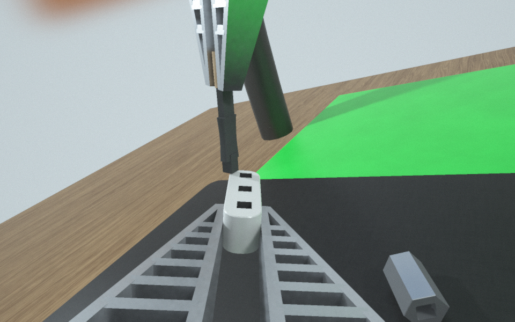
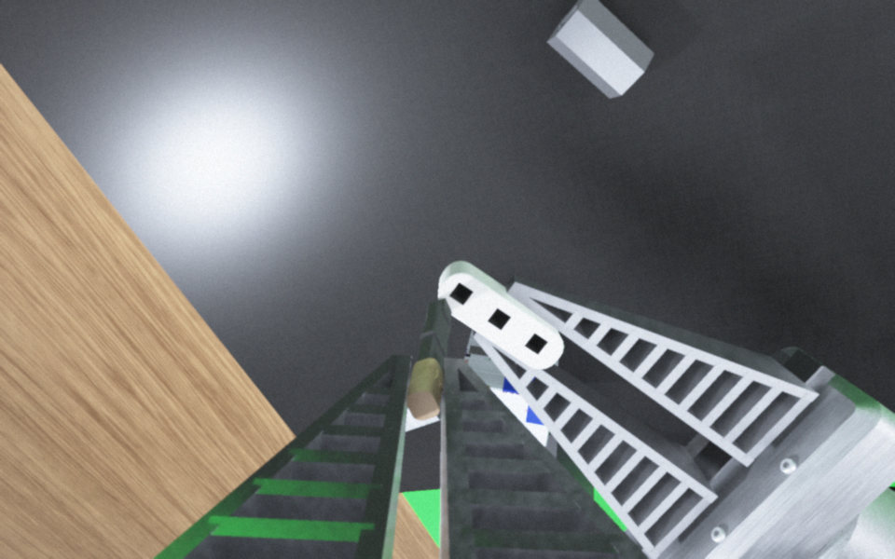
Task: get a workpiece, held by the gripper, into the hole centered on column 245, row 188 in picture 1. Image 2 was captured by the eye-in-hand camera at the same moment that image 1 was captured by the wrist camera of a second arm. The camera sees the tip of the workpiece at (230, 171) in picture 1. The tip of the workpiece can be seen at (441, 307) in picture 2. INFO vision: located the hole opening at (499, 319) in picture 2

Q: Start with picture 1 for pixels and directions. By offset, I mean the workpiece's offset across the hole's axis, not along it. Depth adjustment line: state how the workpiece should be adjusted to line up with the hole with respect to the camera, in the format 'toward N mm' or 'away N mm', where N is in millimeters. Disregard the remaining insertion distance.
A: toward 18.6 mm

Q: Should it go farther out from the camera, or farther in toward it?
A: Farther in toward the camera, 18.6 mm.

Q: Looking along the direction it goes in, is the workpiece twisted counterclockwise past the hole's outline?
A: No.

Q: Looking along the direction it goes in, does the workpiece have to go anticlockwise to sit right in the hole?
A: Yes

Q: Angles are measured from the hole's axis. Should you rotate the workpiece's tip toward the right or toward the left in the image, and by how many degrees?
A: Toward the left, 6°

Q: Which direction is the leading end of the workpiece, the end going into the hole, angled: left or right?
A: right

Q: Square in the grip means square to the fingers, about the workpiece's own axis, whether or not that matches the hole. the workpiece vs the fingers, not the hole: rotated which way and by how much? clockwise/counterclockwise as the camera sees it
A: counterclockwise, 27°

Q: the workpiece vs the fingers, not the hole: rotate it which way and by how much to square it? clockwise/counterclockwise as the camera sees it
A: clockwise, 27°

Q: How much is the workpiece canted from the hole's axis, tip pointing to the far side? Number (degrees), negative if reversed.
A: 0

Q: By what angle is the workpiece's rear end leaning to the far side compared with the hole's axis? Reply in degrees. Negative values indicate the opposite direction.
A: 0
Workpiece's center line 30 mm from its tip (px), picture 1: (226, 111)
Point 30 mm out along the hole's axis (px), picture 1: (248, 122)
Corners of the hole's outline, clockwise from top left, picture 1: (238, 185), (251, 186), (251, 191), (238, 191)
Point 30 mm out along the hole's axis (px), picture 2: (507, 356)
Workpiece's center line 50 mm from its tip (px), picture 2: (425, 391)
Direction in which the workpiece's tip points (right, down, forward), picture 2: [0.07, -0.37, 0.93]
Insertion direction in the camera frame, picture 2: [0.01, -0.29, 0.96]
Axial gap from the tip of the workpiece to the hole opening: 0.5 mm
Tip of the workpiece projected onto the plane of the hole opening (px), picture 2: (441, 306)
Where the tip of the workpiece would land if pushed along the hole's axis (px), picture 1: (230, 172)

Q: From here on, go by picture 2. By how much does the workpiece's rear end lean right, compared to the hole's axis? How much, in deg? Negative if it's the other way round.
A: -4

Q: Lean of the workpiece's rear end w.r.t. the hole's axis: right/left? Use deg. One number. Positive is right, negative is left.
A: -4

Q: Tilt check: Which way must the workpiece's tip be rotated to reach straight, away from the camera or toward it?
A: The tip must be rotated 5° away from the camera.

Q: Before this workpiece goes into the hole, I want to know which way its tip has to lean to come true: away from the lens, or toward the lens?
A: Away from the lens
